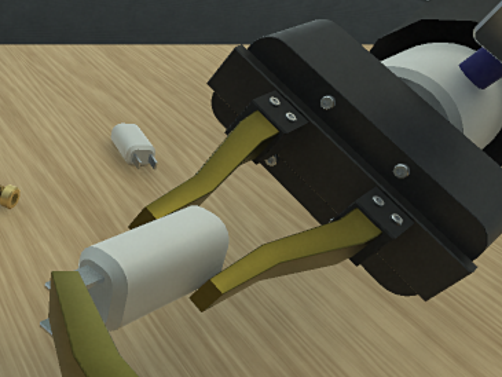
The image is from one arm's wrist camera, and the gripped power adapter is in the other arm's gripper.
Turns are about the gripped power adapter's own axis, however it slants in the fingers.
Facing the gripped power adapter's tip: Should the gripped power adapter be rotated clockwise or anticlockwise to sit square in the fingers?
clockwise
